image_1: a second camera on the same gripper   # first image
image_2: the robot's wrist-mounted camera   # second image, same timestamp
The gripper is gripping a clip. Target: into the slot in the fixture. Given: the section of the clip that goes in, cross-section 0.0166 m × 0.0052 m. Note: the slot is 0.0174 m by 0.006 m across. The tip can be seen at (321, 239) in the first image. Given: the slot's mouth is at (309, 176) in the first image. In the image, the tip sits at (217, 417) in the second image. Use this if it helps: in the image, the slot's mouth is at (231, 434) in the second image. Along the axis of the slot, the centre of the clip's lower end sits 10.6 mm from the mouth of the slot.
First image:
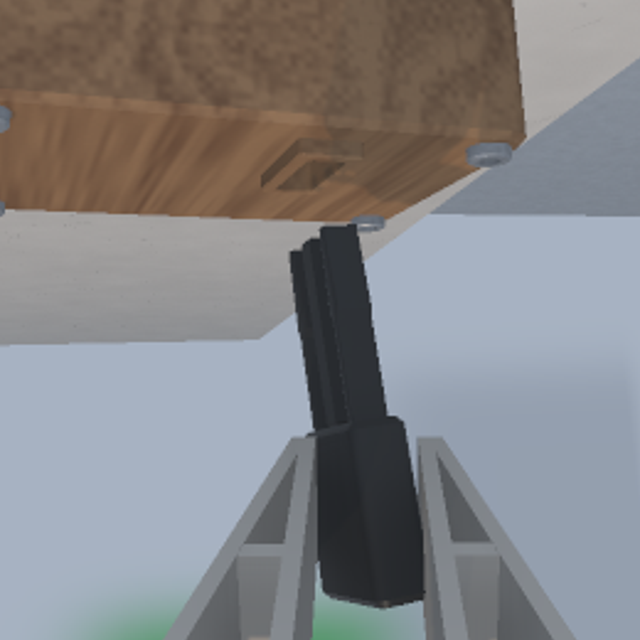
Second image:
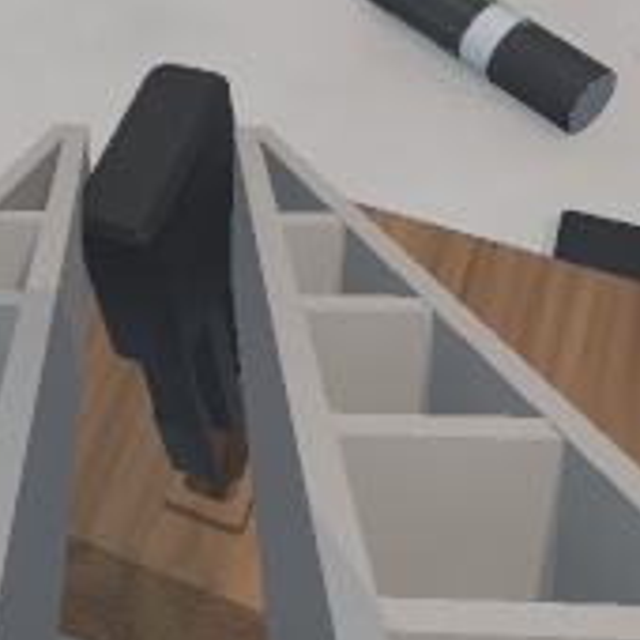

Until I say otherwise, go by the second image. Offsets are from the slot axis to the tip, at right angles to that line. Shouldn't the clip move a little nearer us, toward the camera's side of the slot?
No
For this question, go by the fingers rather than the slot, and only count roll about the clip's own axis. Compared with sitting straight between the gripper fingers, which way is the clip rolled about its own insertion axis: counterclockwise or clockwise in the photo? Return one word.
clockwise
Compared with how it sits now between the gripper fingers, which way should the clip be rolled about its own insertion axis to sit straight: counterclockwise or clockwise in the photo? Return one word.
counterclockwise
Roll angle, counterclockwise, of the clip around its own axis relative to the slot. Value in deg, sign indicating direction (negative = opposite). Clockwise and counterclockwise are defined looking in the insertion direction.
-2
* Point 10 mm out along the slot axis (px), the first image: (311, 241)
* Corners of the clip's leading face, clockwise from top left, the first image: (287, 253), (322, 225), (357, 224), (319, 251)
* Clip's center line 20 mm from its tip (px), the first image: (342, 377)
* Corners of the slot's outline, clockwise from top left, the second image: (231, 368), (278, 384), (230, 506), (181, 487)
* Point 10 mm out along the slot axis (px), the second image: (230, 388)
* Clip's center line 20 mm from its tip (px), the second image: (193, 319)
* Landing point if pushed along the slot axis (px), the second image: (218, 466)
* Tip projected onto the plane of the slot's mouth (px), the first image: (318, 169)
